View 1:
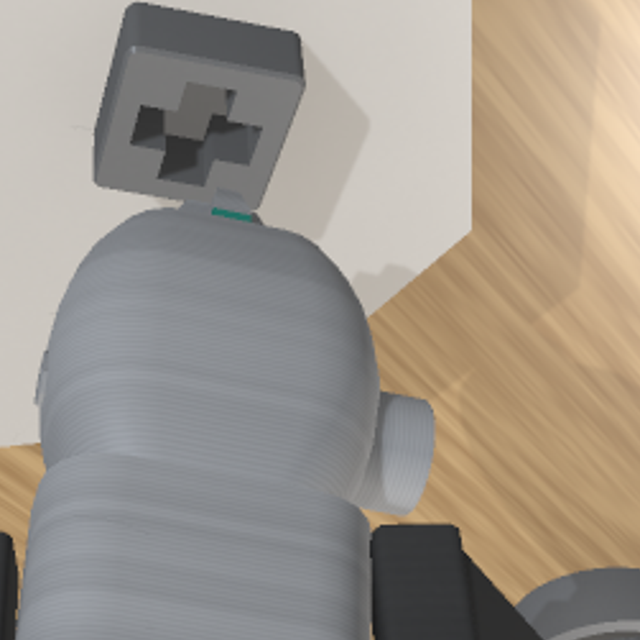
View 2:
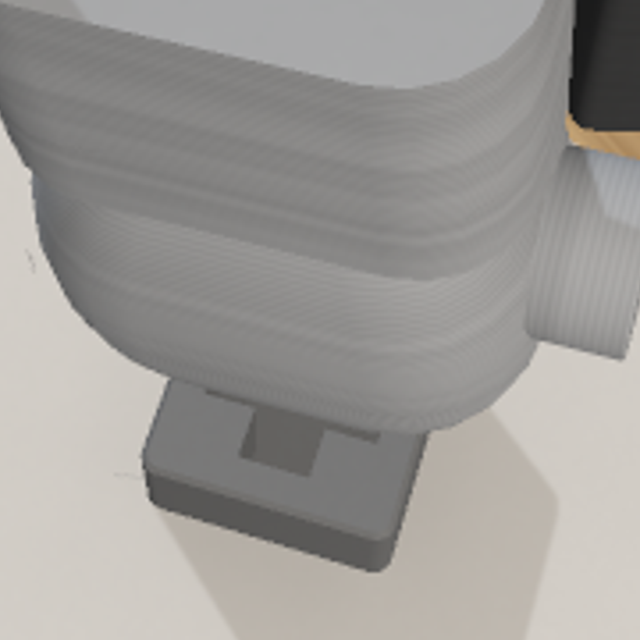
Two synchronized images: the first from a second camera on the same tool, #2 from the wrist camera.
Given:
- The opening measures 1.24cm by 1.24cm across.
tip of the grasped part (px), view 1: [219, 213]
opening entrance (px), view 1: [195, 136]
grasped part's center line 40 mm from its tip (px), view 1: [195, 580]
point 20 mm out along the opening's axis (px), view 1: [200, 278]
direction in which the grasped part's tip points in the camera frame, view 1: [0.09, -0.81, 0.58]
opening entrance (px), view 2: [300, 385]
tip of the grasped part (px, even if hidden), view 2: [331, 335]
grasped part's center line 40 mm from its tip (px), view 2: [273, 39]
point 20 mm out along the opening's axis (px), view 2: [301, 258]
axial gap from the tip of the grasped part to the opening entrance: 10.5 mm
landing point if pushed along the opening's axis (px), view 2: [329, 397]
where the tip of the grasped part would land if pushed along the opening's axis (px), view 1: [216, 141]
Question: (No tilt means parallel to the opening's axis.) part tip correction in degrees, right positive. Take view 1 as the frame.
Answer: -5
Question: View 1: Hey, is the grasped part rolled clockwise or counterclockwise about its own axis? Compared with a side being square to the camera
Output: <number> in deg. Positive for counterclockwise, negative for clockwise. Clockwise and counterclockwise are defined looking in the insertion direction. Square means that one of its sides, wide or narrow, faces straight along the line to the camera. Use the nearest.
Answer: -12
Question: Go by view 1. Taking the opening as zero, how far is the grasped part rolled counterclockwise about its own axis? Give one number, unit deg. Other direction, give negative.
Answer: 0
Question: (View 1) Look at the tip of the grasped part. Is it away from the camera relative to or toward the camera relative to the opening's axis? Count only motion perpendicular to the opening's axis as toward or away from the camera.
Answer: away
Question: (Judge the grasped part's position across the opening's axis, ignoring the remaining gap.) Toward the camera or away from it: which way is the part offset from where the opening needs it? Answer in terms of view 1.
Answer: Away
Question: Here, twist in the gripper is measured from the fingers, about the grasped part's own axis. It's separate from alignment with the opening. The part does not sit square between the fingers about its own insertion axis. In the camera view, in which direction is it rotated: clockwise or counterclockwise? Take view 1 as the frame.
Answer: Clockwise
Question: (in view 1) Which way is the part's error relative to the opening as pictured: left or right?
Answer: Right
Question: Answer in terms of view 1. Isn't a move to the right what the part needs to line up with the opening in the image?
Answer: No
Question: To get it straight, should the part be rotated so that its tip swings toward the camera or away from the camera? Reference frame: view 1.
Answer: Away from the camera
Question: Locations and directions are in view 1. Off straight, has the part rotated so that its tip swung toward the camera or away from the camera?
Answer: Toward the camera
